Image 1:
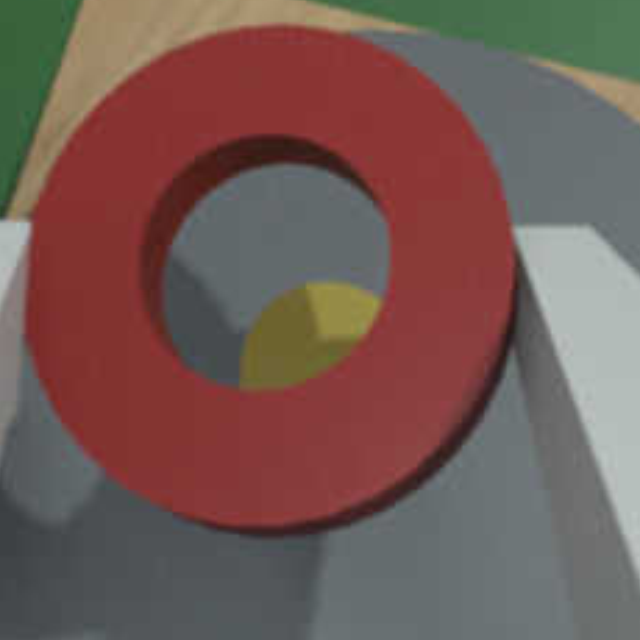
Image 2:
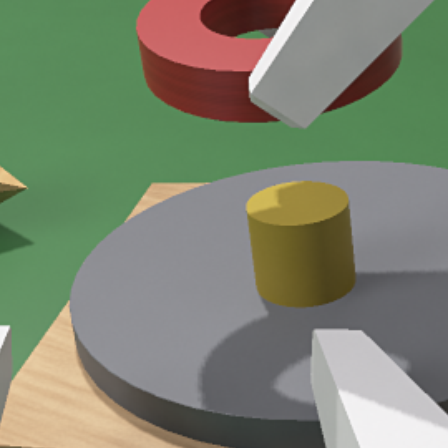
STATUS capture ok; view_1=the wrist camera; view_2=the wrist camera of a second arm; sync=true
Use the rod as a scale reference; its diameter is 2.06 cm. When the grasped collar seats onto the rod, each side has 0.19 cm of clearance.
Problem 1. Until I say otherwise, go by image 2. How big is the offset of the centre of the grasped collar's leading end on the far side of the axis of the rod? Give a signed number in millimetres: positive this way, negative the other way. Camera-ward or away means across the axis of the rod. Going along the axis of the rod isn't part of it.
-5.9

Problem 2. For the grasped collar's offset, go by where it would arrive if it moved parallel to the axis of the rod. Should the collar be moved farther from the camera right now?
Yes

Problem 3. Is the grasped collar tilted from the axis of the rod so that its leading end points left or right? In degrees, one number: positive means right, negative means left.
-1

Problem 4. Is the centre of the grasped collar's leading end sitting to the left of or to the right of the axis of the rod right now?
Left

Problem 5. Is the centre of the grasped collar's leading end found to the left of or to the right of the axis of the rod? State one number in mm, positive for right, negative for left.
-1.8

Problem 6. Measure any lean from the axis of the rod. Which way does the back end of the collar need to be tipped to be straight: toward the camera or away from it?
The back end needs to be tipped away from the camera.

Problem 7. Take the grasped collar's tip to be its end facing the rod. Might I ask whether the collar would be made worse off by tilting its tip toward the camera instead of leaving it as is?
No
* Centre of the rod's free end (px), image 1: (328, 370)
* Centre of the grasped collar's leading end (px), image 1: (280, 282)
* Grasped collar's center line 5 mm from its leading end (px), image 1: (272, 270)
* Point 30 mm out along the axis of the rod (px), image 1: (337, 310)
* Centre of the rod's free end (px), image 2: (297, 202)
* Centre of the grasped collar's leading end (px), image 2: (271, 57)
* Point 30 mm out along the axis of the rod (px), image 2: (281, 60)
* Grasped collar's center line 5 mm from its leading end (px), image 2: (268, 33)
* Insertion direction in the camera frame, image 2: [0.13, 0.94, 0.31]
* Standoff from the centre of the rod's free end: 32.6 mm
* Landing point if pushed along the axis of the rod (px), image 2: (289, 215)
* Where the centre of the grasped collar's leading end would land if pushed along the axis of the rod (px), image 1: (278, 351)

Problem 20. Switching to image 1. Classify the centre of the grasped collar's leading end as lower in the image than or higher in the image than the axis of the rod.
Higher
